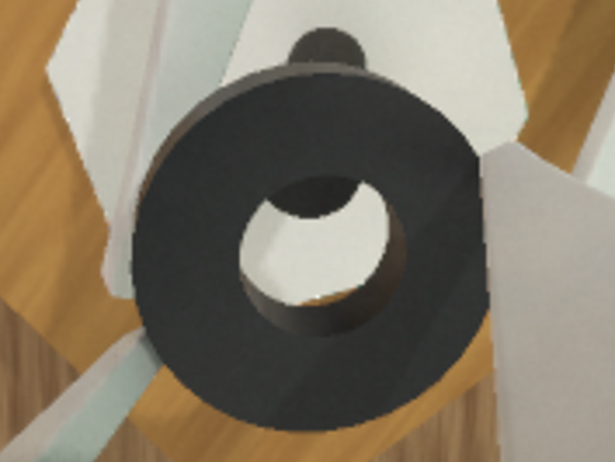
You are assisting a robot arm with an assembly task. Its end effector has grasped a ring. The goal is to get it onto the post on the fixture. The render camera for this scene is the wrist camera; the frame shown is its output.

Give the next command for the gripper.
Swing the ring's tail end 10° left and 8° away from the camera, pivoting on its leading end. Shift the ring 1.8 mm left and 2.0 mm toward the camera. Then slide it straight on.
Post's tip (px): (308, 168)
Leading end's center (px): (312, 231)
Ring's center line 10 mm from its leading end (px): (323, 254)
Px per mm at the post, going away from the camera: 6.6
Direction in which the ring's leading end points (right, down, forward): [-0.26, -0.16, 0.95]
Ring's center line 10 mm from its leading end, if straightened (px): (307, 263)
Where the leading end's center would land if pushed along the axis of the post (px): (319, 182)
